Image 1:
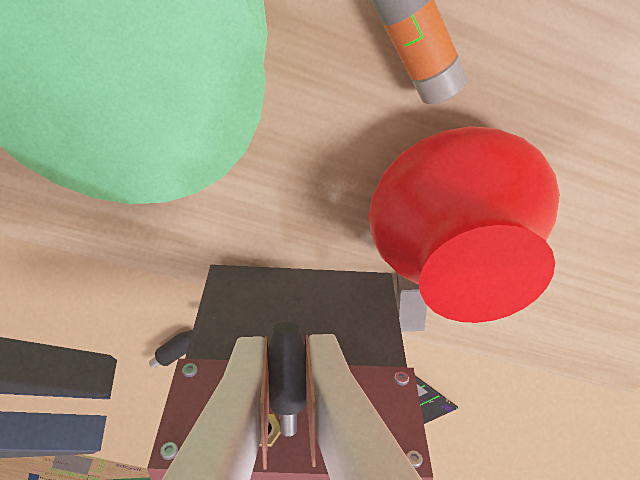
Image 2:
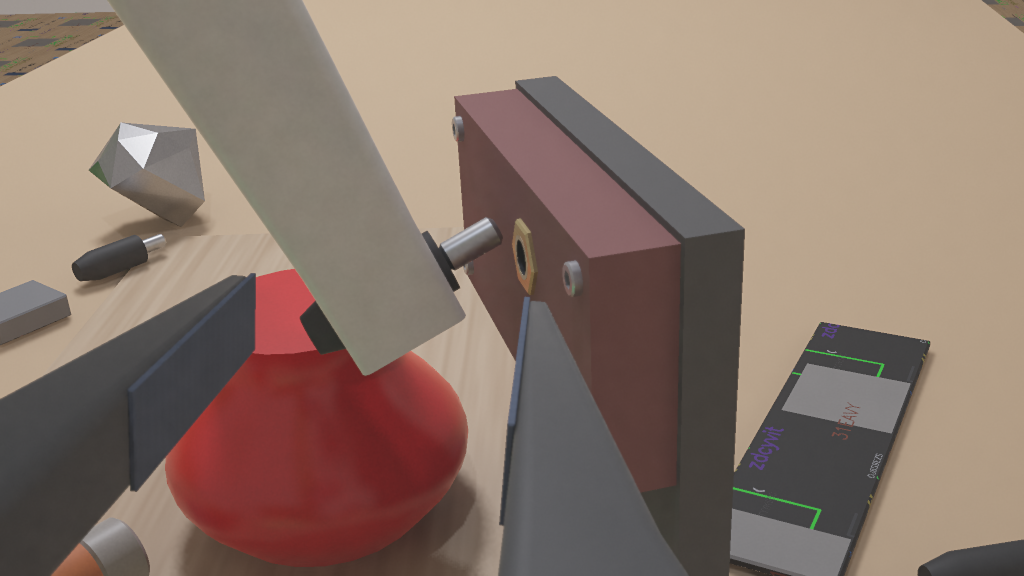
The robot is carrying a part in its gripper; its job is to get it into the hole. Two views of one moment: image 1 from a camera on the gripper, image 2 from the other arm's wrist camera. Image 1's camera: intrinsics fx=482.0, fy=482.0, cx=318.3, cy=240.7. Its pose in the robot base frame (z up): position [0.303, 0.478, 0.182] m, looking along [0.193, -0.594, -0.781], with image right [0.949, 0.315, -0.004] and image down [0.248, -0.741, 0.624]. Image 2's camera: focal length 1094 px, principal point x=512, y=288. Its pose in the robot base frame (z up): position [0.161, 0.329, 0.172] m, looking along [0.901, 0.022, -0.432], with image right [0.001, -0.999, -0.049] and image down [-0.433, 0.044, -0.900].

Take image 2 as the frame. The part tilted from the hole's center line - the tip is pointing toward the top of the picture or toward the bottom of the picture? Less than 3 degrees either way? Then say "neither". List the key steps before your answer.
Tip at x=497, y=228
30 mm back along its center line: x=349, y=313
If it were straight, that would be at x=328, y=253
The difference has a component of 62.8 px toward the bottom of the picture
At about 5.78 px/mm, that's 62.8 / 5.78 = 10.9 mm
Its tail end leans asin(10.9 / 30) = 21° that way, so its tip points toward the top of the picture
=> up
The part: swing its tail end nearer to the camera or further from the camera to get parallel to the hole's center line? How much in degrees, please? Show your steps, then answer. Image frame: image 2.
If it were straight, the part would be seen about 78° from end-on
It's seen about 84° from end-on
Its tail end leans 84 - 78 = 6° further from the camera, so its tip points nearer to the camera
=> nearer, 6 degrees
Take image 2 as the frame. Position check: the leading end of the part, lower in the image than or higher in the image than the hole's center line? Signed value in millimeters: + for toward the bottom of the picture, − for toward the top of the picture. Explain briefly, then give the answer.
Tip at x=497, y=228, hole at x=521, y=257
Gap along the axis ≈ 1.9 mm
Pushed straight in, it lands at x=507, y=226
Its miss has a component of 32.1 px toward the top of the picture
Scale that way ≈ 5.74 px/mm
Offset = 32.1 / 5.74 = 5.6 mm
=> -5.6
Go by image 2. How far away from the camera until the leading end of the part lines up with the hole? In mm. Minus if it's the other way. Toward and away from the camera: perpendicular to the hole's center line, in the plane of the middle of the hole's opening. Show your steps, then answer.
Image 2: tip at x=497, y=228, hole at x=521, y=257
Image 1: tip at x=288, y=432, hole at x=262, y=428
Let g be the gap along the axis, d the offset away from image 2's camera, and s the offset downward in image 2
s ≈ -5.6 mm
In image 2 it looks 3.4 mm out along the axis: 0.97 g + 0.22 d = 3.4
In image 1 it looks 8.4 mm across the axis (right is positive): 0.96 d - 0.29 s = 8.4
Solving: g = 1.9 mm, d = 7.1 mm
=> -7.1
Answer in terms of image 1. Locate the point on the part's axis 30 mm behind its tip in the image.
x=286, y=350
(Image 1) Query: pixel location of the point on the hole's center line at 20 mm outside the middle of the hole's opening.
x=261, y=392
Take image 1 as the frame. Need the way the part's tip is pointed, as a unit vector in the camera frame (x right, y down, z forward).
[0.00, 0.96, 0.29]
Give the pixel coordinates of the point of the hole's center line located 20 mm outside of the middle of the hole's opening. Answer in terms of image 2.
x=406, y=275
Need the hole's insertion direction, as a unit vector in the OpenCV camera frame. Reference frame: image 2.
[0.97, -0.15, 0.21]
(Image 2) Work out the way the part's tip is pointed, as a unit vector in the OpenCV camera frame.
[0.86, -0.50, 0.08]
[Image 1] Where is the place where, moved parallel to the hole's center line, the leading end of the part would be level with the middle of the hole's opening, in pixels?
x=288, y=435
